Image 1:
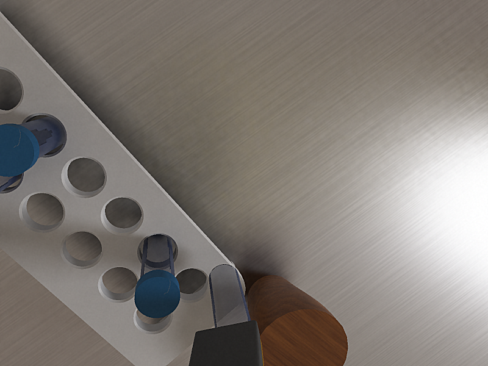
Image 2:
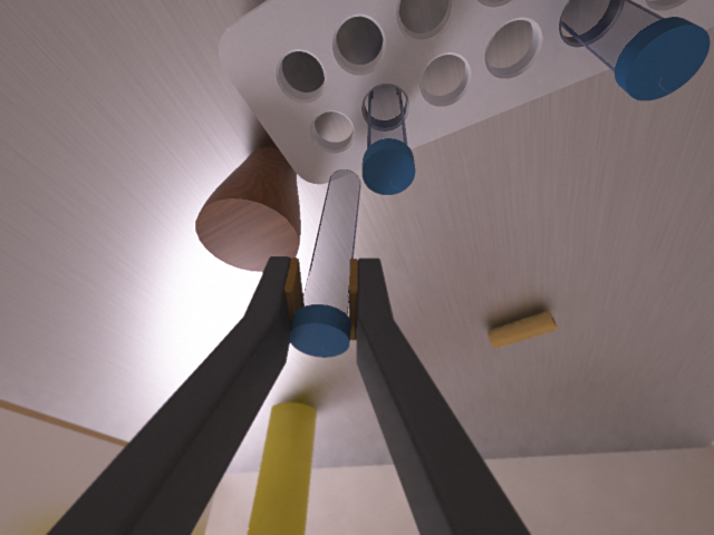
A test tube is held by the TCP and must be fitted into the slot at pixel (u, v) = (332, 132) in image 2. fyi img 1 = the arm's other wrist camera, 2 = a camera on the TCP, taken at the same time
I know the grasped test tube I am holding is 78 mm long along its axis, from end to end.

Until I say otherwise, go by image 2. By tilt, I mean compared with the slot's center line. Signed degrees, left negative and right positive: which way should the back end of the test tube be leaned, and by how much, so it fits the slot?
+2.3°

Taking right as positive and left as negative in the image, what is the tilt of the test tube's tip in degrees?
2.3°

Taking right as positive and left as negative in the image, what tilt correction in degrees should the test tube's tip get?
-2.3°

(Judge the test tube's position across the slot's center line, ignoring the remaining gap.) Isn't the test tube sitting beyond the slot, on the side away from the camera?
Yes

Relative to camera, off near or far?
Far

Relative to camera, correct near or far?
Near

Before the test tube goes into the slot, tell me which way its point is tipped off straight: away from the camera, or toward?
Away

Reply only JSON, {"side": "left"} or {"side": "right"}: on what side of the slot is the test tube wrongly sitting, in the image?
{"side": "right"}

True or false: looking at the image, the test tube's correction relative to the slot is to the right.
False

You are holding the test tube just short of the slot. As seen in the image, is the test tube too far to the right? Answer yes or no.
Yes
